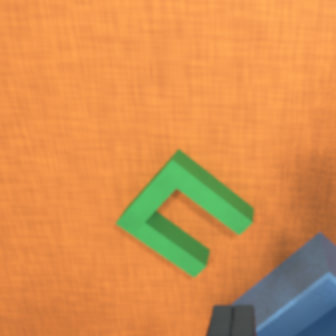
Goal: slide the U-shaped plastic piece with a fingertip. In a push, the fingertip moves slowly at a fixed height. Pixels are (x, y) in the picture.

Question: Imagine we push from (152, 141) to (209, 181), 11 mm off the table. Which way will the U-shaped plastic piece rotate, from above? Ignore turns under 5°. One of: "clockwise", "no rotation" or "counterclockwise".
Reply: clockwise
